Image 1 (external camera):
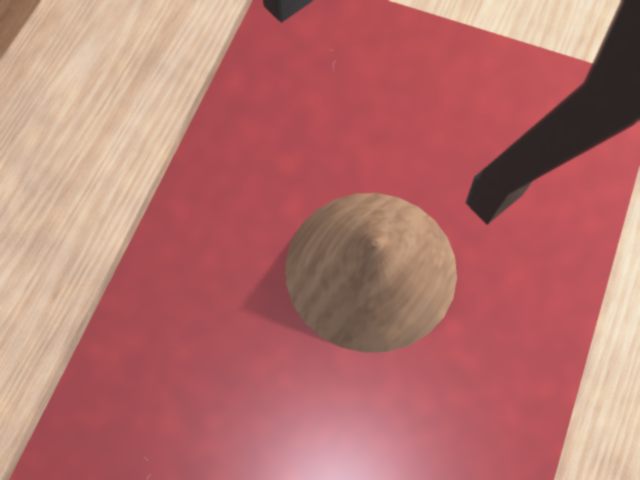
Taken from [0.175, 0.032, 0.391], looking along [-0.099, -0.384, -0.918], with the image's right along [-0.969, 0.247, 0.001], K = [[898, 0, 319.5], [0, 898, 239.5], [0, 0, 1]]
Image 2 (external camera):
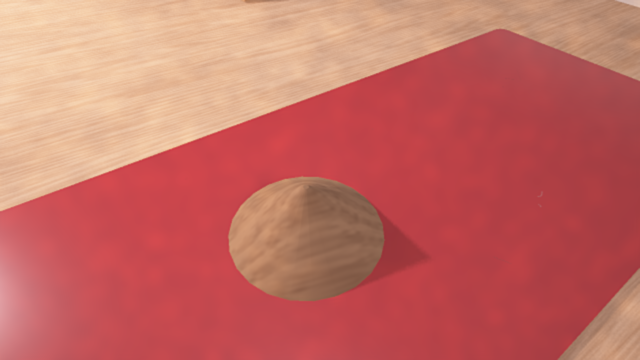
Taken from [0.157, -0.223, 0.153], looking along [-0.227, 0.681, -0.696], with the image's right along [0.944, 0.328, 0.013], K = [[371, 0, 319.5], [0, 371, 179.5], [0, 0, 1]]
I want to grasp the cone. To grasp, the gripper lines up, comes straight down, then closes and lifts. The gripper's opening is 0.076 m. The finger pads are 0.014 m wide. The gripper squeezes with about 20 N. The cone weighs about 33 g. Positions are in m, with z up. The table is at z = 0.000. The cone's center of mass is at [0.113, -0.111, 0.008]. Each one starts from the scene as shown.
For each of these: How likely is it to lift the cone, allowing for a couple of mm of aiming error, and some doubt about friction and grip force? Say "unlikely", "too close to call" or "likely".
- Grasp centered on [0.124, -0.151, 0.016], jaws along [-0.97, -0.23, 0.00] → unlikely
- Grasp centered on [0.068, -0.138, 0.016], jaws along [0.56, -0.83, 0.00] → unlikely
